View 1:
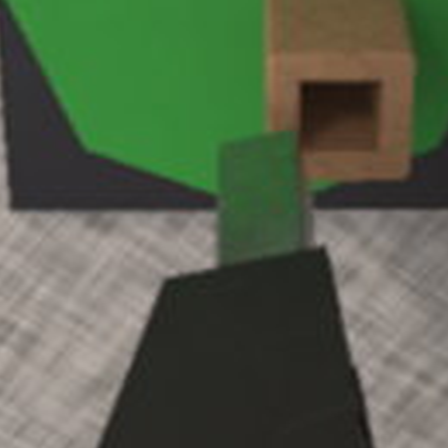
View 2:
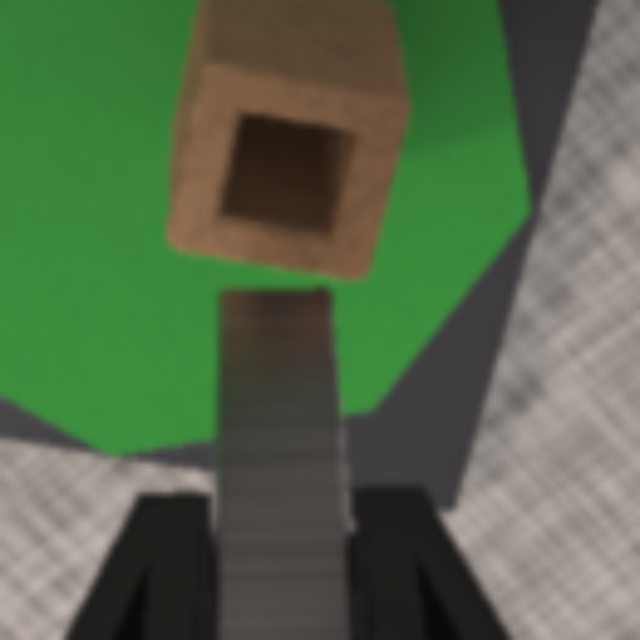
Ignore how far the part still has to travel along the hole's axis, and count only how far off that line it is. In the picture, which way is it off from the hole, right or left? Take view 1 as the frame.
left
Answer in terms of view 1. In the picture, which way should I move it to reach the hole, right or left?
right
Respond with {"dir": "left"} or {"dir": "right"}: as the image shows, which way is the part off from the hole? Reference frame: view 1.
{"dir": "left"}
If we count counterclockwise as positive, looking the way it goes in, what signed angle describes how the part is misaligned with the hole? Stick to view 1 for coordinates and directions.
13°
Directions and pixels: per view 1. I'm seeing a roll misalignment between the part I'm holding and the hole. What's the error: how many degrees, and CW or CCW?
13° CCW
